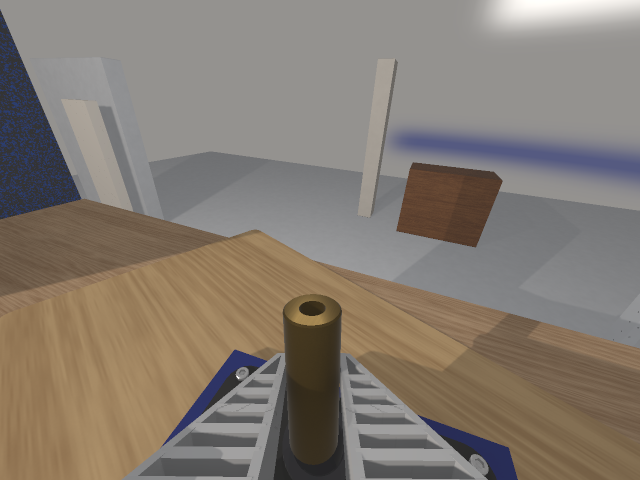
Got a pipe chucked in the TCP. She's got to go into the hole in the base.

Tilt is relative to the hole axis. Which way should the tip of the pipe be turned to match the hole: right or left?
Left
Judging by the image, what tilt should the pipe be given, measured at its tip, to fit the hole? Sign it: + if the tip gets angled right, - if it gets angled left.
-4°
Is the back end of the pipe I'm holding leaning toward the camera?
No.
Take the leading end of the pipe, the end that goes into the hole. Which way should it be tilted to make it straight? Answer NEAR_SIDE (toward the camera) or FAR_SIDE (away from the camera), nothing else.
FAR_SIDE
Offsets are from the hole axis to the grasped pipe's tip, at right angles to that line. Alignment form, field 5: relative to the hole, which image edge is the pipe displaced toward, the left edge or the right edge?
Left edge
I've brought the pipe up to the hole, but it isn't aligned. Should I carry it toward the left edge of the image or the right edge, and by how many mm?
The right edge, 1.9 mm
